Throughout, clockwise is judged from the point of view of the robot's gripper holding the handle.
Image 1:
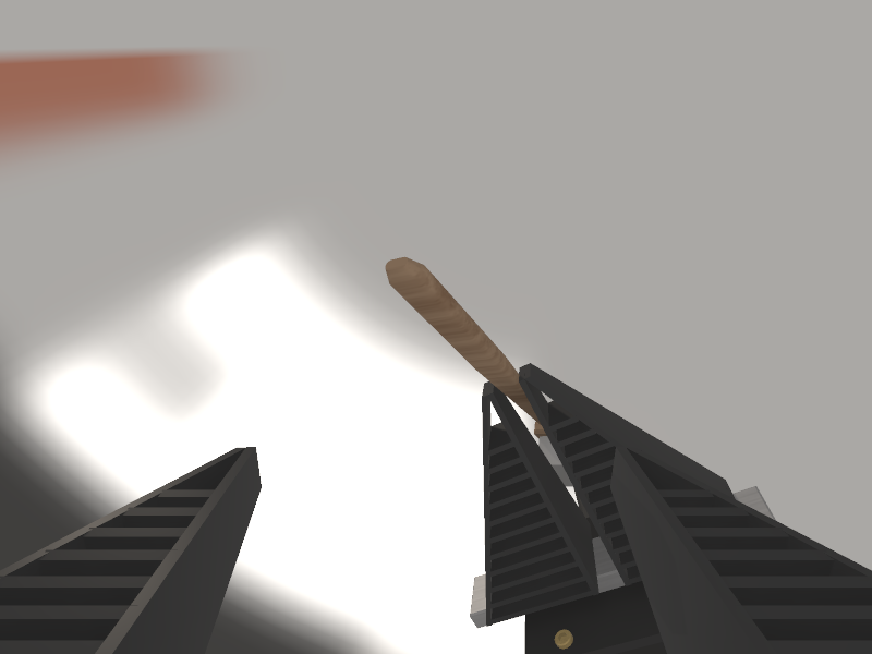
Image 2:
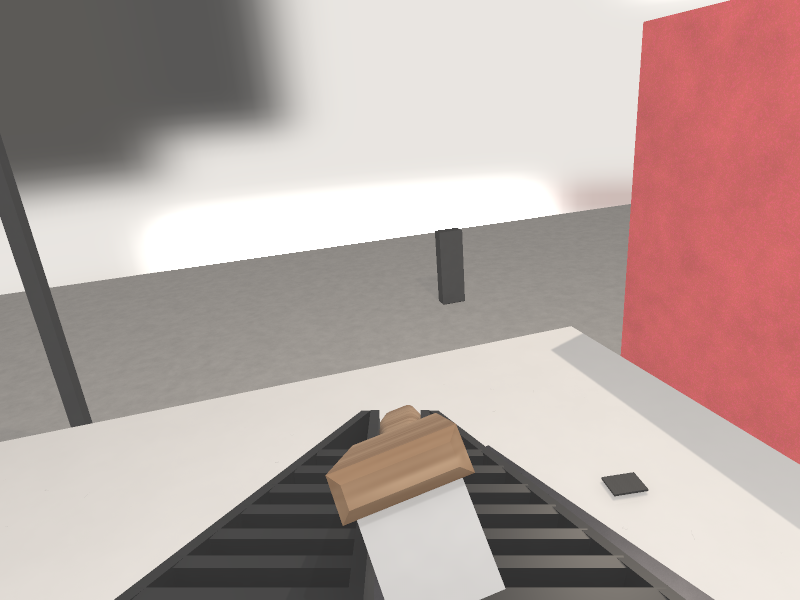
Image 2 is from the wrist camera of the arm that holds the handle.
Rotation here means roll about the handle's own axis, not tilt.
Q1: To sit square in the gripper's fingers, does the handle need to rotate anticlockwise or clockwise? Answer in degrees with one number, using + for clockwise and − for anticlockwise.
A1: 21.0
